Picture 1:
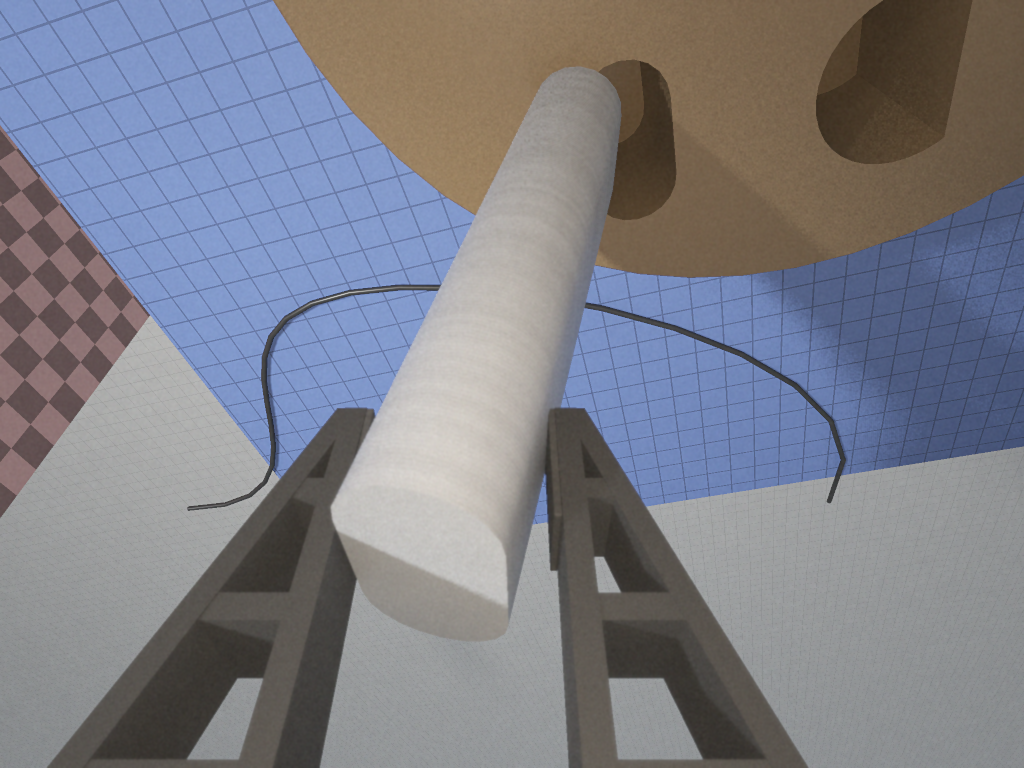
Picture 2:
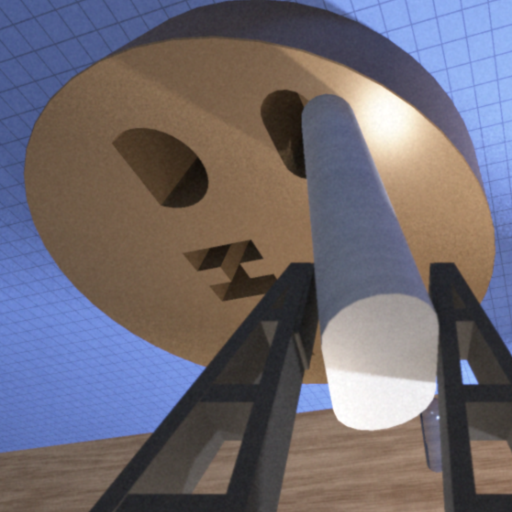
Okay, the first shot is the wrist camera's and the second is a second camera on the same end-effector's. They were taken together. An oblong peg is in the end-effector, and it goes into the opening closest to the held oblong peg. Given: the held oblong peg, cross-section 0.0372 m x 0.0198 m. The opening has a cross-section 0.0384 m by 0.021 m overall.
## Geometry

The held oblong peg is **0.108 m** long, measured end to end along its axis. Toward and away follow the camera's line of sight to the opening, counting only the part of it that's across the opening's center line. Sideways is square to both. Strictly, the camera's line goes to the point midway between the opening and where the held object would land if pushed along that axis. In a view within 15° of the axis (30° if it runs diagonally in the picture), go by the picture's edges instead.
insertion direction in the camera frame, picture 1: [0.00, -0.66, 0.75]
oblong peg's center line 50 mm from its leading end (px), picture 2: (346, 208)

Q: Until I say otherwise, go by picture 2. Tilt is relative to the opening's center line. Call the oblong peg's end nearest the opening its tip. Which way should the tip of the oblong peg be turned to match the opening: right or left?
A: Right

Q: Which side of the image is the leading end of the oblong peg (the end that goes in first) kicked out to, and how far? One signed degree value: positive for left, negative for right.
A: 10°
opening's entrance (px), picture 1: (628, 146)
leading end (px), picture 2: (331, 143)
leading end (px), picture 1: (574, 150)
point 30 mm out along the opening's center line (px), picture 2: (281, 179)
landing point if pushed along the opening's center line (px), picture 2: (332, 139)
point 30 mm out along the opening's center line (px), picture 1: (649, 203)
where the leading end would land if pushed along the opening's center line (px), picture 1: (573, 144)

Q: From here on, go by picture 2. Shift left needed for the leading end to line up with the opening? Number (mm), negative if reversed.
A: 12.2

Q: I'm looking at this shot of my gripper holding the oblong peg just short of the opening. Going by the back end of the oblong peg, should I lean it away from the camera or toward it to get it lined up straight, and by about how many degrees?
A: Away from the camera, 11°

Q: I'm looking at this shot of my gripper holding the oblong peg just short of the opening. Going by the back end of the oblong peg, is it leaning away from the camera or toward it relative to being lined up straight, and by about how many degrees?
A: Toward the camera, 11°
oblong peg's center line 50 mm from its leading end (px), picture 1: (529, 279)

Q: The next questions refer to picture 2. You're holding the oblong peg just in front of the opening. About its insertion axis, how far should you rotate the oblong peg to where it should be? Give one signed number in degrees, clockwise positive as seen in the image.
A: -14°

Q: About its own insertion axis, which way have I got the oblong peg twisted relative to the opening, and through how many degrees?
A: Clockwise, through 14 degrees.
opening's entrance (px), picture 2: (298, 138)
